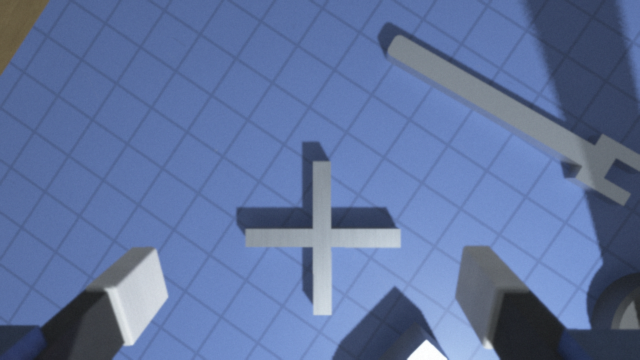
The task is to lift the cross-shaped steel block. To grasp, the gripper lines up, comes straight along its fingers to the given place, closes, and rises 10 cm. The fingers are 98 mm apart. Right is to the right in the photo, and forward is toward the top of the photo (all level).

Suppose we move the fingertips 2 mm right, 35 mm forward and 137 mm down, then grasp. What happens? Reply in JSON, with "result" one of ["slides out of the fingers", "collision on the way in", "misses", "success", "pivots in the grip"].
{"result": "misses"}

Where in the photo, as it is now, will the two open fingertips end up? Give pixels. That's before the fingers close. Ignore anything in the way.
(264, 177) and (384, 175)
